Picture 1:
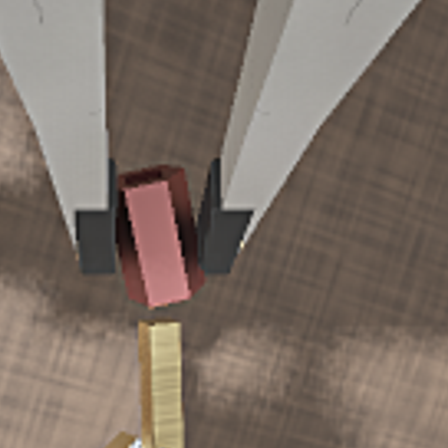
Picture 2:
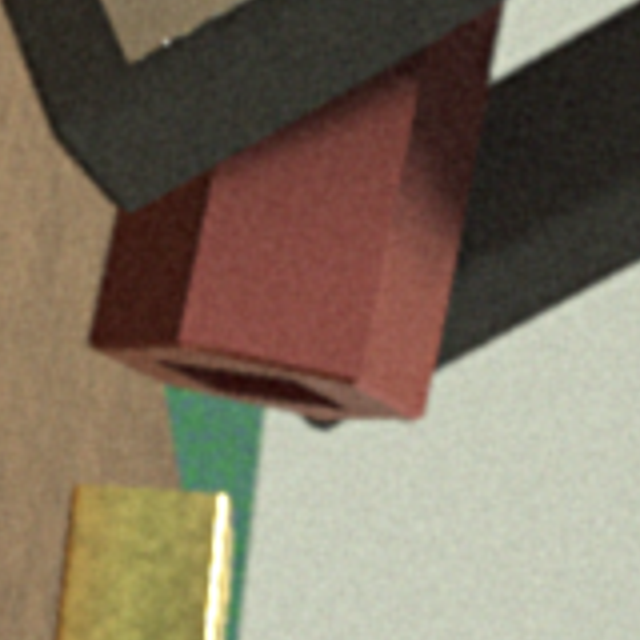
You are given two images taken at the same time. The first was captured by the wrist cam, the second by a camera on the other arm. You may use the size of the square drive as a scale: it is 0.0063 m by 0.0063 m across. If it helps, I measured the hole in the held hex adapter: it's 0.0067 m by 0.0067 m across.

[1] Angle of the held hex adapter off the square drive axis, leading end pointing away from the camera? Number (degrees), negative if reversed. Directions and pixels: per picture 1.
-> 13
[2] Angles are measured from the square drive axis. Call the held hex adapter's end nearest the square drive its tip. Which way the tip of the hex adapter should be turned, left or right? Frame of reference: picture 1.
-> It should be turned to the left.
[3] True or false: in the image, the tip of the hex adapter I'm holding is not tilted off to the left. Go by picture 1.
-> True
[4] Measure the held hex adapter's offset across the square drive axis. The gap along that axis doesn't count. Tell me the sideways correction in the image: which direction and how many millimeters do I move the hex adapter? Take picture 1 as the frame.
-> Left, 1.9 mm
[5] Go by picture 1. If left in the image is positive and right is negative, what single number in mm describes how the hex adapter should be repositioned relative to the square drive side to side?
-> +1.9 mm
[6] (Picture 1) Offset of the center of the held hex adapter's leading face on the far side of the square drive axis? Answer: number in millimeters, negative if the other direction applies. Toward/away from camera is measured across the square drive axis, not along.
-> -3.2
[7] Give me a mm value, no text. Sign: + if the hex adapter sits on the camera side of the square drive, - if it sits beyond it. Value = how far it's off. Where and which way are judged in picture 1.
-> 3.2
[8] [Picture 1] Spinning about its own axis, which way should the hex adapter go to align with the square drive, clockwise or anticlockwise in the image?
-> It should go anticlockwise.
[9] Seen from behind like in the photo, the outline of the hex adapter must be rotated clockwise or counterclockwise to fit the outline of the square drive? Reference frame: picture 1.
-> counterclockwise
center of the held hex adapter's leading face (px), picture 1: (167,291)
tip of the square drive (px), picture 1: (158,321)
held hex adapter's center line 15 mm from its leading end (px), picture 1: (151,215)
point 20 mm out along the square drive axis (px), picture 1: (155,216)
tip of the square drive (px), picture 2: (153,515)
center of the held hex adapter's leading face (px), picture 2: (254,385)
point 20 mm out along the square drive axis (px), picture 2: (197,94)
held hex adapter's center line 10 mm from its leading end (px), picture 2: (301,160)
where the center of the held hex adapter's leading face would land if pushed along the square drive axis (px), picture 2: (241,525)
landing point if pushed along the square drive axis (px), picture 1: (168,324)
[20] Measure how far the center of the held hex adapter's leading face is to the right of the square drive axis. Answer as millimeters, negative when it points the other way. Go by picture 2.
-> 3.7
